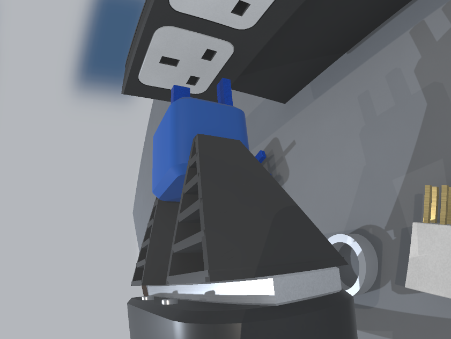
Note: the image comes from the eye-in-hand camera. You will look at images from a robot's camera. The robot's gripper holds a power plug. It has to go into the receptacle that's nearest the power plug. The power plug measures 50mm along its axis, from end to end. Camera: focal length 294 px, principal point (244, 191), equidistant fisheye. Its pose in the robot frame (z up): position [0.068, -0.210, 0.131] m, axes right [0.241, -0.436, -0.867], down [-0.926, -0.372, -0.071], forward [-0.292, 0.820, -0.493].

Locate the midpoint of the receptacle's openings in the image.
(183, 64)

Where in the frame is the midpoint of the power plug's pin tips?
(195, 90)

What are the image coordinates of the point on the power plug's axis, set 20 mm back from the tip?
(196, 126)

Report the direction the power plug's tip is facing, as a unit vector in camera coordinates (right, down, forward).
[-0.10, -0.95, 0.29]

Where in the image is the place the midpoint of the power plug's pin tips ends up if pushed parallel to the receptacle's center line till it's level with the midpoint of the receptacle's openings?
(195, 63)

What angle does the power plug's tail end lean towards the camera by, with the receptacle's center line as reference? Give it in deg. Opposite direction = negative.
0

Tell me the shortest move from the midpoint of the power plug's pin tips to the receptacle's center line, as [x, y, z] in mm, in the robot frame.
[-1.6, 2.0, 5.5]

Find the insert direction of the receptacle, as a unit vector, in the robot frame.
[0.77, 0.63, 0.00]
